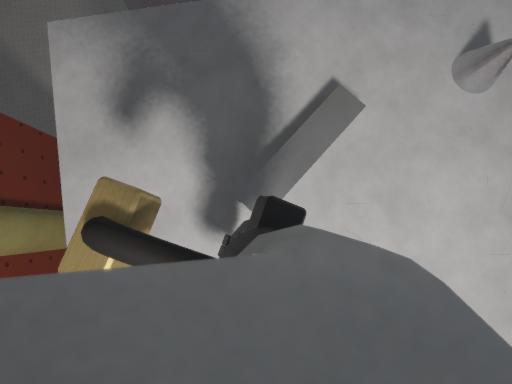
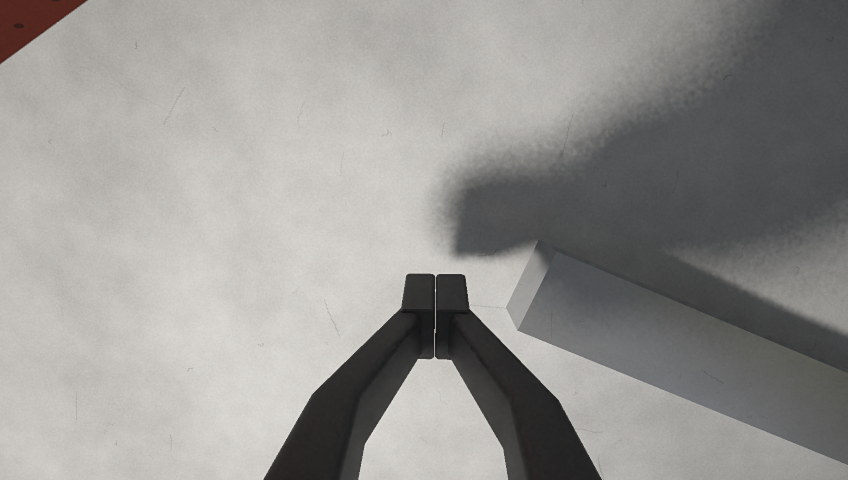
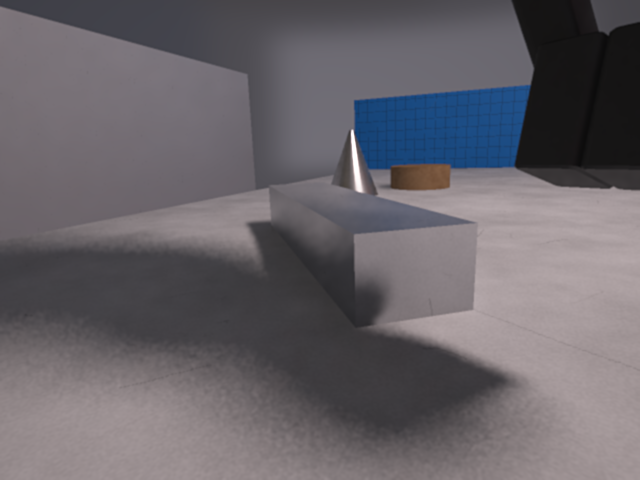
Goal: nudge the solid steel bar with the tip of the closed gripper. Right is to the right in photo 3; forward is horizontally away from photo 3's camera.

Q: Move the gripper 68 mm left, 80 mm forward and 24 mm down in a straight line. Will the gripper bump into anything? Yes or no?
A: Yes
